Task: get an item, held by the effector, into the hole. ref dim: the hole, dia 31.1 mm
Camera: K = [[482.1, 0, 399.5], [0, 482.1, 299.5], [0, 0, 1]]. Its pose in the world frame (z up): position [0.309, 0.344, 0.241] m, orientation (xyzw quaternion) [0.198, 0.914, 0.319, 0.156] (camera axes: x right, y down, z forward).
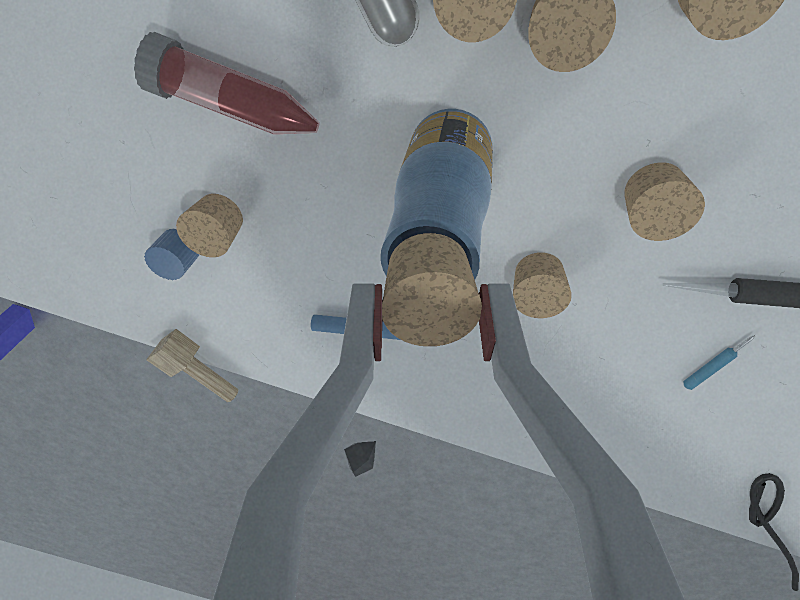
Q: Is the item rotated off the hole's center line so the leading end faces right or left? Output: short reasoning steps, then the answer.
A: Leading end at [428, 266]
20 mm back along its center line: [430, 303]
If it were straight, that would be at [421, 302]
The difference has a component of 9.7 px right
At about 3.08 px/mm, that's 9.7 / 3.08 = 3.1 mm
Its tail end leans asin(3.1 / 20) = 9° that way, so its leading end points left
Answer: Left

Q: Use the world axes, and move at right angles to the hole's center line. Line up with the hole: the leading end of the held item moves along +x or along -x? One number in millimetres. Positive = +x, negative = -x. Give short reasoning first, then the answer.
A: Move right ≈ 0.2 mm, along [-0.83, 0.56, 0.00]
Move to the far side ≈ 1.1 mm, along [0.56, 0.83, 0.00]
x: 0.2 × -0.83 + 1.1 × 0.56 = 0.5 mm
Answer: +0.5

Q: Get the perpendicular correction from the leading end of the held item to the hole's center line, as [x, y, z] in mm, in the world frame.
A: [0.5, 1.0, 0.0]

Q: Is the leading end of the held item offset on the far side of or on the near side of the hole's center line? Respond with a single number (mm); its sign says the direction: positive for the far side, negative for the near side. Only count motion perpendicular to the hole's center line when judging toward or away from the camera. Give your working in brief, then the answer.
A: Leading end at [428, 266], hole at [429, 262]
Gap along the axis ≈ 3.8 mm
Pushed straight in, it lands at [429, 260]
Its miss has a component of 2.4 px to the near side
Scale that way ≈ 2.22 px/mm
Offset = 2.4 / 2.22 = 1.1 mm
Answer: -1.1

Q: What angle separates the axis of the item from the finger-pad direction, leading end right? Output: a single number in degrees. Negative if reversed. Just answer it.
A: 0

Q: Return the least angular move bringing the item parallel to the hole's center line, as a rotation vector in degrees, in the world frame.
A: [4, 8, 0]

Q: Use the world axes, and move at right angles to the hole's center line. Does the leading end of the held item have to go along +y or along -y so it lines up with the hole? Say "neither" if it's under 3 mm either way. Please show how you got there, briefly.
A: Move right ≈ 0.2 mm, along [-0.83, 0.56, 0.00]
Move to the far side ≈ 1.1 mm, along [0.56, 0.83, 0.00]
y: 0.2 × 0.56 + 1.1 × 0.83 = 1.0 mm
Answer: neither
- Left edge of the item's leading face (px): [389, 262]
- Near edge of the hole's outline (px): [436, 227]
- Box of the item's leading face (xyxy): [389, 233, 467, 296]
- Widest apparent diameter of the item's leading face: 79 px
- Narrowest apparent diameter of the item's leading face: 63 px
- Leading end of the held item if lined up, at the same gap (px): [428, 268]
